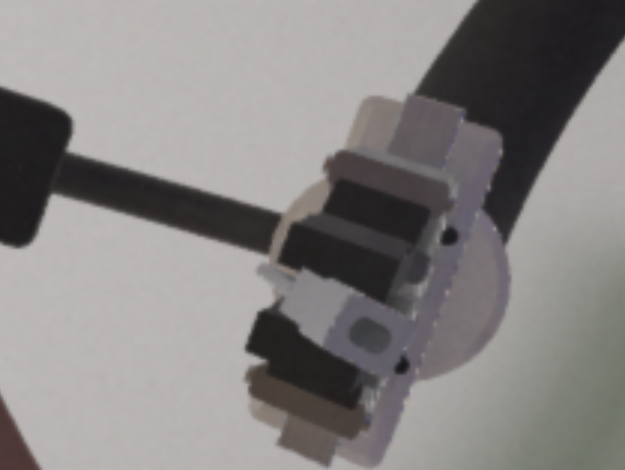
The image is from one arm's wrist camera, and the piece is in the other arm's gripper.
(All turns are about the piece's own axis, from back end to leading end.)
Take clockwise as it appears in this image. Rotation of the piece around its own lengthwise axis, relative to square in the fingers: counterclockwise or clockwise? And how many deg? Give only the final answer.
Clockwise, 9°
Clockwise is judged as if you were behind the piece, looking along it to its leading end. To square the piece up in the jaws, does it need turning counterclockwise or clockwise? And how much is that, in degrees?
Clockwise, 9°
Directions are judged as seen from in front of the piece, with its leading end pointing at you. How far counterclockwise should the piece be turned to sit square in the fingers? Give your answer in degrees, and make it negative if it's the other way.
9
